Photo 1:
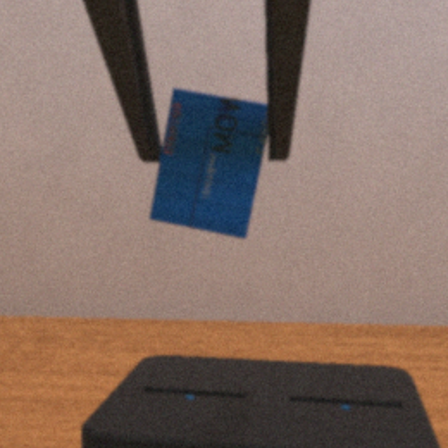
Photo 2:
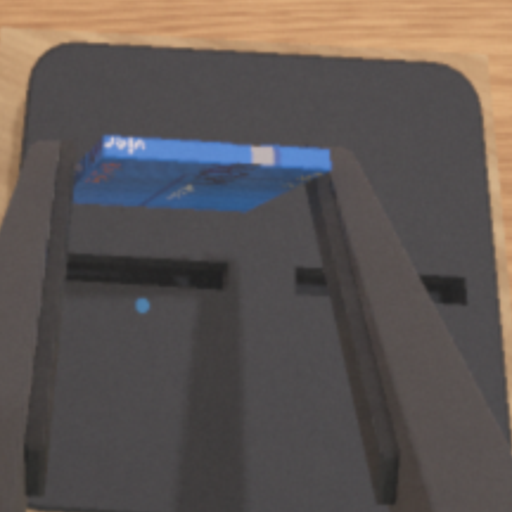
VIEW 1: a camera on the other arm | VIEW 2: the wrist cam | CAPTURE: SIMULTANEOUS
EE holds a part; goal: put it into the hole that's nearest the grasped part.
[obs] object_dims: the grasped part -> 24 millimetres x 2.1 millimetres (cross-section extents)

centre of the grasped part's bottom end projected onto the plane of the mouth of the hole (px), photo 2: (147, 240)
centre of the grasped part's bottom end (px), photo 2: (152, 198)
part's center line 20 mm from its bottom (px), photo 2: (190, 172)
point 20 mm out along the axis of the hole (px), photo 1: (192, 312)
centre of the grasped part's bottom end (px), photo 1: (197, 228)

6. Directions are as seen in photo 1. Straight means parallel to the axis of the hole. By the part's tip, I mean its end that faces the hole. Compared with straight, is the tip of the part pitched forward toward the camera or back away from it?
The tip is pitched back away from the camera.

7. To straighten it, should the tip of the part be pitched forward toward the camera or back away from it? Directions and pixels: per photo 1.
The tip should be pitched forward toward the camera.
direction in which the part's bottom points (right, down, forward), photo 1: [-0.18, 0.97, 0.19]
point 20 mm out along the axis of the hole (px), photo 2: (145, 255)
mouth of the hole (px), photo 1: (193, 392)
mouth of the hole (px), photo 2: (143, 271)

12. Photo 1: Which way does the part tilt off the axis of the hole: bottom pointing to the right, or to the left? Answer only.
left

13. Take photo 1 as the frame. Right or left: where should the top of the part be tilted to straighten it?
left

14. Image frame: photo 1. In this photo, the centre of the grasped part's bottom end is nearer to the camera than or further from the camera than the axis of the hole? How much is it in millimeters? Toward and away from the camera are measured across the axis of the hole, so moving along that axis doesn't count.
further, 4.3 mm
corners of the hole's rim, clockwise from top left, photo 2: (60, 252), (228, 262), (228, 290), (58, 279)
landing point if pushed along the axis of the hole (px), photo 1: (197, 387)

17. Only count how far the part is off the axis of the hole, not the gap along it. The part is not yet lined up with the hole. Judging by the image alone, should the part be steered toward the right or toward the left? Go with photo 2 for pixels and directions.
Toward the left

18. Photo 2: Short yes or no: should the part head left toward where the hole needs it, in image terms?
Yes
